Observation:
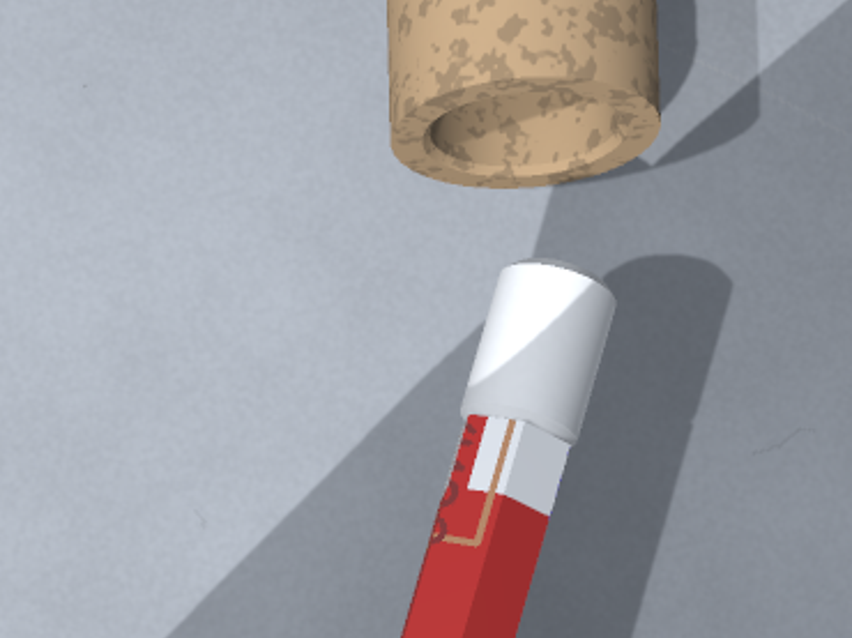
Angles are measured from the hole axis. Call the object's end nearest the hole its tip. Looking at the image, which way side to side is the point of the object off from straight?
Right

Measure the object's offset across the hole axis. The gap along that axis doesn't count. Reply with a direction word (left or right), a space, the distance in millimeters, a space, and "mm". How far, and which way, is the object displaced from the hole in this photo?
right 2.8 mm

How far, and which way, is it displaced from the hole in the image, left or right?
2.8 mm right

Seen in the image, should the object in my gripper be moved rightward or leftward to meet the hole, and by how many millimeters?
Leftward, 2.8 mm

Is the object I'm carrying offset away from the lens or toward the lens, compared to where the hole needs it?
It's offset toward the lens.

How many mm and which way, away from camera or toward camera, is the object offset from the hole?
4.9 mm toward the camera.

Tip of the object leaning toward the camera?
No

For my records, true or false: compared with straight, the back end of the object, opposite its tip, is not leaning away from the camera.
True

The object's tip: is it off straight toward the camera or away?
Away, by 3°.
